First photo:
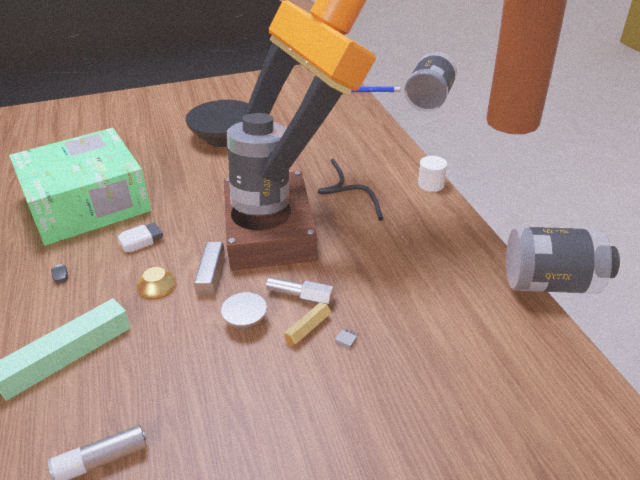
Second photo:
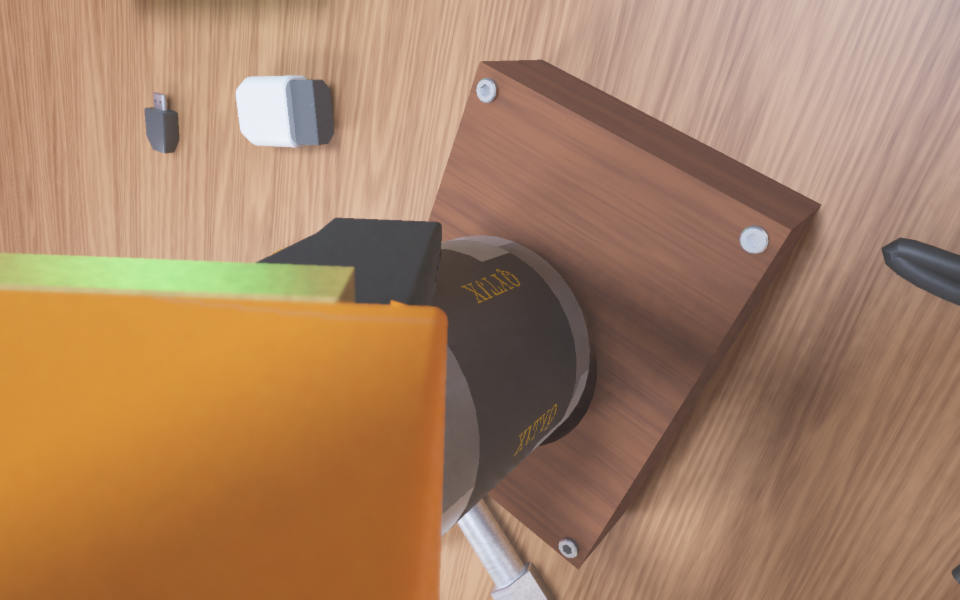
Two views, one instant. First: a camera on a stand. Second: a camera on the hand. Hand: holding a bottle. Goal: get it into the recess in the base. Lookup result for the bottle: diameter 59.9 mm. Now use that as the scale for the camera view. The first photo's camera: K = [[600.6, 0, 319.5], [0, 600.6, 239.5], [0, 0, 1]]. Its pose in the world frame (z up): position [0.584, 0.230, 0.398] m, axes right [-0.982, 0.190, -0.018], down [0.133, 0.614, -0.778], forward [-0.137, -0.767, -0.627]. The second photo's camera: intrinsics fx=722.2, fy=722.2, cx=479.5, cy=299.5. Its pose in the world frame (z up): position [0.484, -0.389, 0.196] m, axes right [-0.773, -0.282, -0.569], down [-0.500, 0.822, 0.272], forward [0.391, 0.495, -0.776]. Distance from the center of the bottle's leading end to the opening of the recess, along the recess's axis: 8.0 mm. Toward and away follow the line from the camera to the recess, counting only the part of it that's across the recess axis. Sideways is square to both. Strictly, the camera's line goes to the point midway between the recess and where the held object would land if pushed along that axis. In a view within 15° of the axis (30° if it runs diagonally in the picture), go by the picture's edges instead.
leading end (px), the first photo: (259, 202)
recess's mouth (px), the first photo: (261, 211)
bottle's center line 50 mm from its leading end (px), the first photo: (258, 157)
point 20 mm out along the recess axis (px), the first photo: (259, 196)
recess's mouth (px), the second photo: (499, 348)
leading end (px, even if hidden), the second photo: (490, 341)
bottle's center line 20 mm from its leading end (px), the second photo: (454, 360)
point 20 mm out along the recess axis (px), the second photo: (459, 372)
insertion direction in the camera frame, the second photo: [0.57, -0.27, 0.78]
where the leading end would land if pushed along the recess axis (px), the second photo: (505, 332)
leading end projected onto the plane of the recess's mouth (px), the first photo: (260, 208)

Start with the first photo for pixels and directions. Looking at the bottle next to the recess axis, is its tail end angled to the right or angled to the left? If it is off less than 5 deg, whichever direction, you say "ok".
ok

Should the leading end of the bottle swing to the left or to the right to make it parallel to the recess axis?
right

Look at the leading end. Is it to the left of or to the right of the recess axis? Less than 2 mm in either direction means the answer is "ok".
ok

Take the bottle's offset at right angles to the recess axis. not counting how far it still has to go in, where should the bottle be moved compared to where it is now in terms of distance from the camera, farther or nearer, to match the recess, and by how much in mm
nearer, 5.8 mm

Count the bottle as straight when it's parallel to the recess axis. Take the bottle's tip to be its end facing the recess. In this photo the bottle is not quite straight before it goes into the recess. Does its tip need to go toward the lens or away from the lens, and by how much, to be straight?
Away from the lens, 8°
